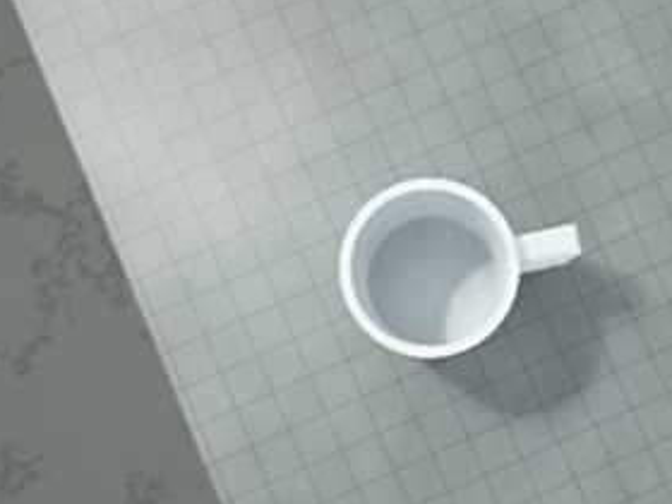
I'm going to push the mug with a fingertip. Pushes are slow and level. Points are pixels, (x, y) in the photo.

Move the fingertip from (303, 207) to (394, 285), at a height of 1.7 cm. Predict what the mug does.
It slides, and turns counterclockwise by about 15° (seen from above).
